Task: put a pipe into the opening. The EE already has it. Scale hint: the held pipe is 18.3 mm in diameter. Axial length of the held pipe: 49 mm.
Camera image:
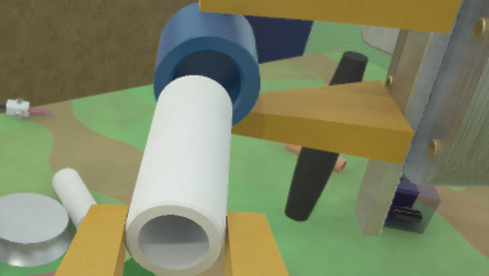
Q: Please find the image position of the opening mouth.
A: (206, 87)
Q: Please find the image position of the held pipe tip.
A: (194, 110)
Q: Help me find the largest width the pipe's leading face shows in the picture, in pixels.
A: 76 px
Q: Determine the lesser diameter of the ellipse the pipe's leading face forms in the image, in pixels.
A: 68 px
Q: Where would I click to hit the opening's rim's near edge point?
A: (207, 53)
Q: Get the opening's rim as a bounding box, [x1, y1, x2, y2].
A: [171, 54, 241, 118]
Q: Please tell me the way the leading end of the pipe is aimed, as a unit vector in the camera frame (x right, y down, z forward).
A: [0.15, -0.65, 0.74]
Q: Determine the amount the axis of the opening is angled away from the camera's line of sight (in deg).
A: 26.5°
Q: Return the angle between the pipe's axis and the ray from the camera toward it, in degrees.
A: 28.5°
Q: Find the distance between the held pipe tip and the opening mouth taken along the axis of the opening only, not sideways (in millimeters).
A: 17 mm
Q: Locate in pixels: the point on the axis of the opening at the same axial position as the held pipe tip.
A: (206, 119)
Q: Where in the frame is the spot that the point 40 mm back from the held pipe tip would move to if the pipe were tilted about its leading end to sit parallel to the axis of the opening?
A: (190, 214)
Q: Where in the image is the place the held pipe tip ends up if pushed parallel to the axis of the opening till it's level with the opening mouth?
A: (195, 79)
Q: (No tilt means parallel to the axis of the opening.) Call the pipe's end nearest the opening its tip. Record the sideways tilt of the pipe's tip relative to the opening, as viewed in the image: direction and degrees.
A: Right, 3.5°
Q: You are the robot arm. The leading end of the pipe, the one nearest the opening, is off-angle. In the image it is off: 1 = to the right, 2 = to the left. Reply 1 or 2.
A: 1
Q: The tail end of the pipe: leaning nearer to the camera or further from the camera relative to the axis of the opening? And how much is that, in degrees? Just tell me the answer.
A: Nearer, 0.4°
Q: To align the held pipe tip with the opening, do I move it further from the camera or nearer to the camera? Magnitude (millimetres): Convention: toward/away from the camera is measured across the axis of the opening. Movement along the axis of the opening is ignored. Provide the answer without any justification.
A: Further, 2 mm
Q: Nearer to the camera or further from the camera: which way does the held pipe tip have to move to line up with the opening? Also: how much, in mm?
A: Further, 2 mm
